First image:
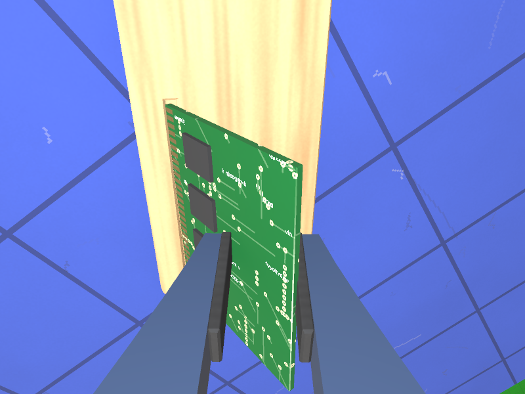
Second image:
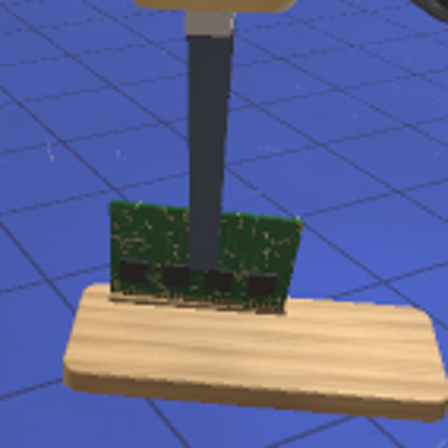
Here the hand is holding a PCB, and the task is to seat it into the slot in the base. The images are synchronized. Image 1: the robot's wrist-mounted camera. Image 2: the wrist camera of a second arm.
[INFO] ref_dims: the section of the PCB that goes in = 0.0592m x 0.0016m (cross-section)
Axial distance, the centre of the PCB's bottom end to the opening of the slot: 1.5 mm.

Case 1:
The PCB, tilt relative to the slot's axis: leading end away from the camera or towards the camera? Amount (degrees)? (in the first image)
away, 2°
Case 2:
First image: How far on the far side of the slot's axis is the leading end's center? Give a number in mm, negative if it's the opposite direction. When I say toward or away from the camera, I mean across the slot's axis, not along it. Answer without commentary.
0
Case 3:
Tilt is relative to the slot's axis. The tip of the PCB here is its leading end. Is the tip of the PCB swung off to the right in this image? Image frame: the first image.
No.
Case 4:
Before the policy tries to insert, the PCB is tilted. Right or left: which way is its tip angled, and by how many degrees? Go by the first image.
Left, 25 degrees
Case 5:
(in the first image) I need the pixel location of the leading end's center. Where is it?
(180, 203)
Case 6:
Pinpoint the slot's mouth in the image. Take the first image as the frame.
(182, 200)
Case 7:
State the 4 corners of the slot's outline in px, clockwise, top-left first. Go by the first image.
(164, 101), (176, 100), (195, 277), (186, 278)
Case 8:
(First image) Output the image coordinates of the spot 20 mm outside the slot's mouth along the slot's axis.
(186, 240)
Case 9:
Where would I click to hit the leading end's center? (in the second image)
(196, 300)
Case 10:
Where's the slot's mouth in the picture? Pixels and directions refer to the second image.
(196, 305)
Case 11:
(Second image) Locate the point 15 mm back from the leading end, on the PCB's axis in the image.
(199, 276)
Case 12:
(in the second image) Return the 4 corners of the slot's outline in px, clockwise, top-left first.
(108, 296), (285, 310), (285, 315), (107, 301)
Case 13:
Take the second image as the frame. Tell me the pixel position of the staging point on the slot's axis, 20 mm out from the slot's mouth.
(199, 254)
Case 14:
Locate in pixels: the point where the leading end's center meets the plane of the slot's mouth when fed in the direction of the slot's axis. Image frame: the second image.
(196, 304)
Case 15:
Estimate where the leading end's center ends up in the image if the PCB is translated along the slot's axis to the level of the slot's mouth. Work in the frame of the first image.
(179, 200)
